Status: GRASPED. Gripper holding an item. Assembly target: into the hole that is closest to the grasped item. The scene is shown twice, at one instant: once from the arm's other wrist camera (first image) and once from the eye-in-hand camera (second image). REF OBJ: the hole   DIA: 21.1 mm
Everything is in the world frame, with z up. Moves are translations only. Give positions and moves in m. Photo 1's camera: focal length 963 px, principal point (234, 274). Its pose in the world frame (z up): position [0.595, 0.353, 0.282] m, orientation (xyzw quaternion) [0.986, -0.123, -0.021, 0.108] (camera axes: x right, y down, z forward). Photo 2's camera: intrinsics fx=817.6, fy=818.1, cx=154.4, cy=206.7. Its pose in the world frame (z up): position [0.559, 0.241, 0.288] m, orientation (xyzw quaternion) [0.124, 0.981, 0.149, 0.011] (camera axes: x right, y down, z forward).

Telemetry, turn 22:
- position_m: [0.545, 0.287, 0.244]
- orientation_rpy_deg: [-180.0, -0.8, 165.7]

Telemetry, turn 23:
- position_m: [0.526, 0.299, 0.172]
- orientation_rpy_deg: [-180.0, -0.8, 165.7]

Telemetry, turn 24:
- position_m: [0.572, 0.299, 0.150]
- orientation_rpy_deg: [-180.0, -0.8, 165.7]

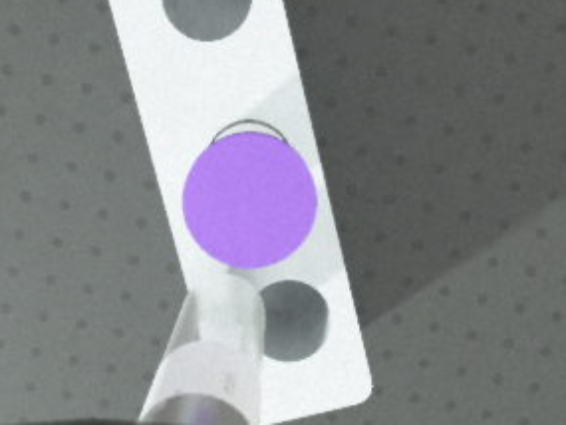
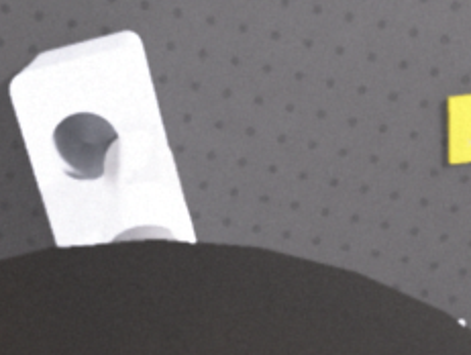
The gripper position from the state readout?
[0.572, 0.299, 0.150]
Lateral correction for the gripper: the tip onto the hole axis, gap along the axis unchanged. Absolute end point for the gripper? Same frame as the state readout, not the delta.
[0.586, 0.291, 0.150]
